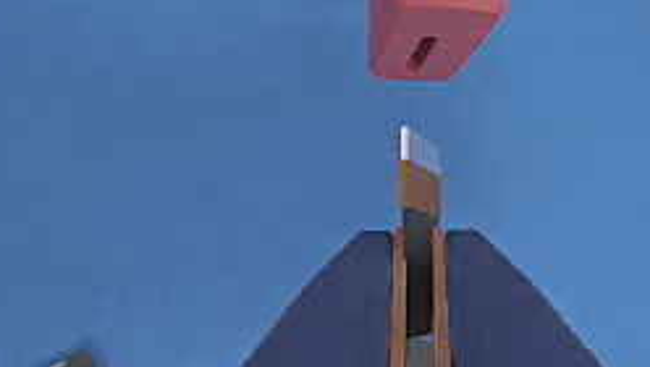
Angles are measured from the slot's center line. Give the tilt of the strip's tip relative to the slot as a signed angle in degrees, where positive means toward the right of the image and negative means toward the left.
-2°
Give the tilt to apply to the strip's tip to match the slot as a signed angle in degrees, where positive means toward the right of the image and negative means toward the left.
+2°
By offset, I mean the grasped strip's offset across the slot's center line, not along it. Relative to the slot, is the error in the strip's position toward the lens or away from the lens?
Away from the lens
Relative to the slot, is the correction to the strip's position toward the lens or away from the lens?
Toward the lens
